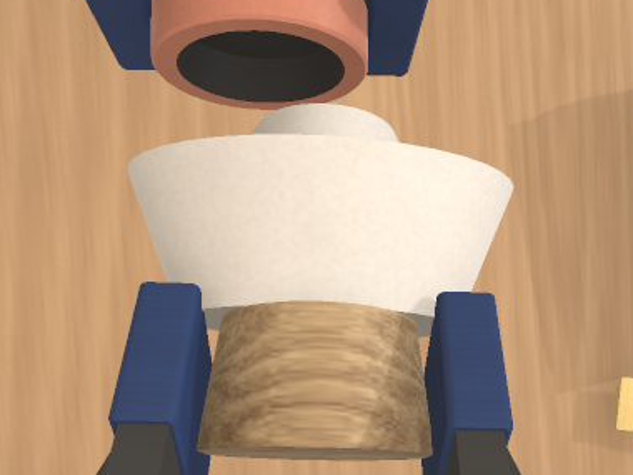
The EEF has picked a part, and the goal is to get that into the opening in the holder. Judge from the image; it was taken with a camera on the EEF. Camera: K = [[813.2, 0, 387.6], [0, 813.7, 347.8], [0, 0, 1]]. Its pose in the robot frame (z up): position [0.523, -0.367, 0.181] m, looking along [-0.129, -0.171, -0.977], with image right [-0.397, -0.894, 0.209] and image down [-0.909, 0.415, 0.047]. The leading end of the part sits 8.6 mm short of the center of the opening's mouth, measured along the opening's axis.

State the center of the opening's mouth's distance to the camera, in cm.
11.1 cm
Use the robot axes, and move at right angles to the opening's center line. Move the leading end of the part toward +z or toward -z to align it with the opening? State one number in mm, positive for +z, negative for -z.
-0.9
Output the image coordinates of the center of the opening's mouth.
(261, 70)
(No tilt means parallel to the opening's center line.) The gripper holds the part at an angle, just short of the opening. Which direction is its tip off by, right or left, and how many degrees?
Right, 2 degrees
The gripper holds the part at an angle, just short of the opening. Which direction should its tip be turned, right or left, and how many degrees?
Left, 2 degrees
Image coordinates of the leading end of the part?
(325, 136)
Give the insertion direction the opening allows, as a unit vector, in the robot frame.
[0.90, -0.41, -0.14]
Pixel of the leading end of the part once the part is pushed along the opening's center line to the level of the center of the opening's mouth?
(325, 71)
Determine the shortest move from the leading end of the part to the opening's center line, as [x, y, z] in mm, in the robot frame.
[3.2, 7.3, -0.9]
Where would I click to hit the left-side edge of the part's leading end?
(256, 132)
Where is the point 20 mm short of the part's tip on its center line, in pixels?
(321, 288)
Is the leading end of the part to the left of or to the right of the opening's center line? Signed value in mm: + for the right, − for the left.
8.0
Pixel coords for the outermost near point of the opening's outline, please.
(258, 30)
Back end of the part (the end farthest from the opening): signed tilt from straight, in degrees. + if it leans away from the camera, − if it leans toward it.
-5°
